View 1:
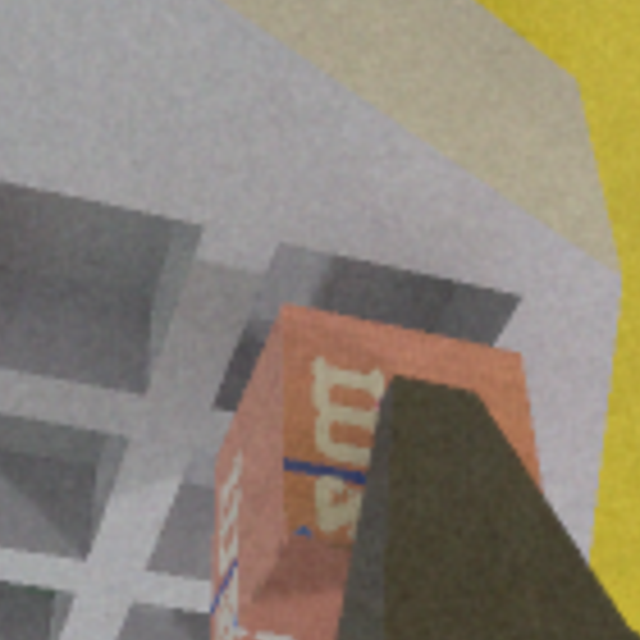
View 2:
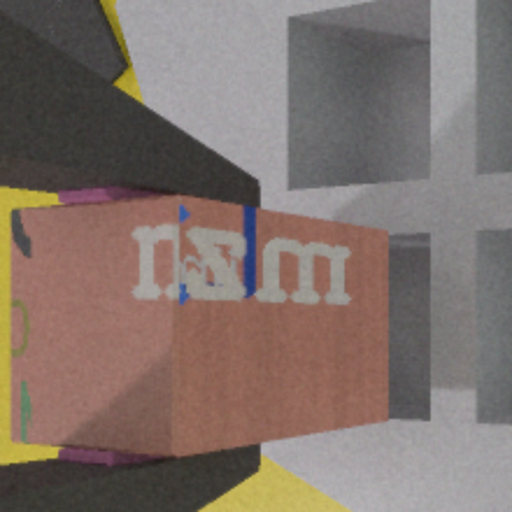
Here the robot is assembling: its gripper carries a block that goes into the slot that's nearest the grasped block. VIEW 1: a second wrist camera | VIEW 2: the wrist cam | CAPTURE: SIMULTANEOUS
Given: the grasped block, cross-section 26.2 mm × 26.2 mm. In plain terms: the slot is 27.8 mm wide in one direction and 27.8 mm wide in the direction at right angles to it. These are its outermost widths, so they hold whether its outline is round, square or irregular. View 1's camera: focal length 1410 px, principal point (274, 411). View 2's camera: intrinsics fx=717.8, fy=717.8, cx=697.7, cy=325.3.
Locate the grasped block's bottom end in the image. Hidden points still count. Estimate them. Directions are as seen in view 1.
(362, 404)
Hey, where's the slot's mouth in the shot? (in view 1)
(360, 354)
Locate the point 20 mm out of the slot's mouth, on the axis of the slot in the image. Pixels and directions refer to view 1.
(368, 495)
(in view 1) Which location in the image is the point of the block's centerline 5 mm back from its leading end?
(364, 439)
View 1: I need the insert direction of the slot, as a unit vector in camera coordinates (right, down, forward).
[0.00, -0.76, 0.65]
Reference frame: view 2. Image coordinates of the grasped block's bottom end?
(317, 325)
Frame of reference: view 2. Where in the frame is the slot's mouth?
(356, 326)
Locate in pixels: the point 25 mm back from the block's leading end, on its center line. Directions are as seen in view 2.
(130, 325)
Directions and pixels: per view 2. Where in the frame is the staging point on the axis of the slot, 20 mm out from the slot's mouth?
(234, 327)
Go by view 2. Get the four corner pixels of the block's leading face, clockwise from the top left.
(251, 241), (387, 234), (387, 417), (251, 410)
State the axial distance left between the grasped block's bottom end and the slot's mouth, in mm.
7 mm
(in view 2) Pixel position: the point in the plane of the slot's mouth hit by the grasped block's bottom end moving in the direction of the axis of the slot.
(356, 325)
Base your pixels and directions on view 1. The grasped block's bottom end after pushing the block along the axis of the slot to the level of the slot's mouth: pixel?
(359, 355)
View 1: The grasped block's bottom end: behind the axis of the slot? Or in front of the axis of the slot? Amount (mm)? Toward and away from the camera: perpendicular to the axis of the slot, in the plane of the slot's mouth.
0 mm
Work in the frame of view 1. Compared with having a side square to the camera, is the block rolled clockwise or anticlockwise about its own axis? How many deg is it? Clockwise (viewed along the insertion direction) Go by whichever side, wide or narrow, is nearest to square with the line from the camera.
clockwise, 21°
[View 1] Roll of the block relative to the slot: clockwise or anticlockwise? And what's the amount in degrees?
0°
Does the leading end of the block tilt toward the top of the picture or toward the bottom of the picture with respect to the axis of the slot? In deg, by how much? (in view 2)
0°
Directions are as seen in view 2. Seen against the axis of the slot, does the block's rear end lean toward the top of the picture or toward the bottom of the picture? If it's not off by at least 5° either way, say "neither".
neither
